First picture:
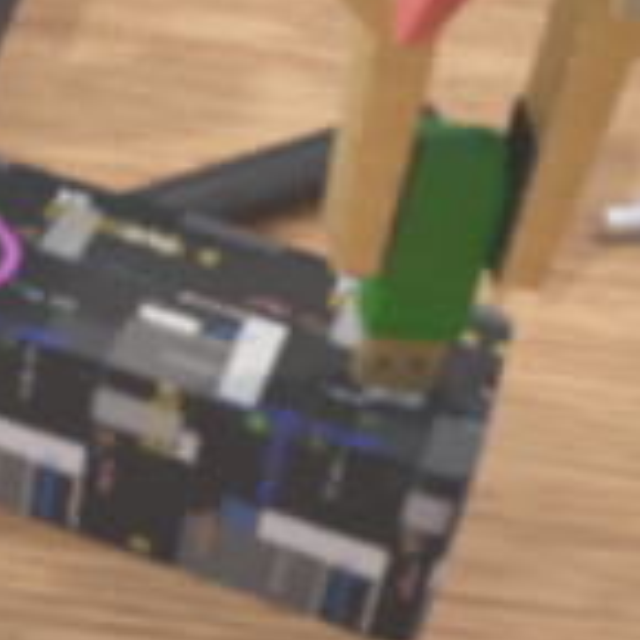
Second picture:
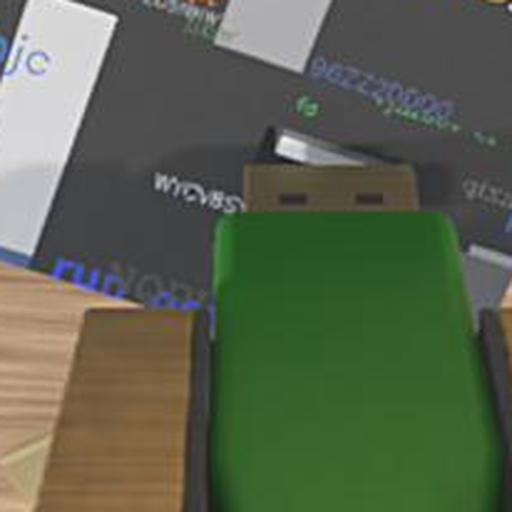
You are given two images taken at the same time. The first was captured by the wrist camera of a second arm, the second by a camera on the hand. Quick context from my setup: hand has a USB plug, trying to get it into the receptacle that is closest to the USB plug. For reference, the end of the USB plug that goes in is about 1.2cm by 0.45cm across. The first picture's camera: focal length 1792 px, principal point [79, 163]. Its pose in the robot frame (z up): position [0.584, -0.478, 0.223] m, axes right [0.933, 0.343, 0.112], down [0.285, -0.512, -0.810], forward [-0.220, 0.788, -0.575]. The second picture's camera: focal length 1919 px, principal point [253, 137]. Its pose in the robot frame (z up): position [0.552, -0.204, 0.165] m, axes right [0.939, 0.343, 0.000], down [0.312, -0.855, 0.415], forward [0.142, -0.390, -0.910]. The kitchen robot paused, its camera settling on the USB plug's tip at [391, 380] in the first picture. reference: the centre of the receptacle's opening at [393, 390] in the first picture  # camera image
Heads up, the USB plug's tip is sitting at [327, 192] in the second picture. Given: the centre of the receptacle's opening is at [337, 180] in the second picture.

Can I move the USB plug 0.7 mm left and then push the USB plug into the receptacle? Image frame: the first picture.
No. That move goes the wrong way. Roll the USB plug 20.1 degrees clockwise, as seen from its back end. Shift the USB plug 0.7 mm right. Then guide it straight in.
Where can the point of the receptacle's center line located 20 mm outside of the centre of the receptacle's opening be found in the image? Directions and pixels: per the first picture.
[421, 291]
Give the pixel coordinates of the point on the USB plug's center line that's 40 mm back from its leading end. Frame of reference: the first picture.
[450, 172]
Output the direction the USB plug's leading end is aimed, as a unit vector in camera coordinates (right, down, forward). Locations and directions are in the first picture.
[-0.11, 0.81, 0.58]
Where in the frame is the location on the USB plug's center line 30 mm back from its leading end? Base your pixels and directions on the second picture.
[345, 421]
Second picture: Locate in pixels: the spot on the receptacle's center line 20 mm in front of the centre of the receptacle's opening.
[349, 317]
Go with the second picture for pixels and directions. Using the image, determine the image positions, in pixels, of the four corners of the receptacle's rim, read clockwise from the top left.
[268, 123], [429, 177], [403, 235], [244, 182]
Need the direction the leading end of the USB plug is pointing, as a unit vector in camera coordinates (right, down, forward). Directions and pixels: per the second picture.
[0.00, -0.41, 0.91]
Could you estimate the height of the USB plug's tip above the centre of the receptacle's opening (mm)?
1.9 mm
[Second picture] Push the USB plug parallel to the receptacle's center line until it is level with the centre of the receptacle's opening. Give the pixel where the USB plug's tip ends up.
[326, 180]
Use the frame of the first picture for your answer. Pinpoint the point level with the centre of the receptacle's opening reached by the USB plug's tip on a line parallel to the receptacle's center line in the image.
[388, 389]
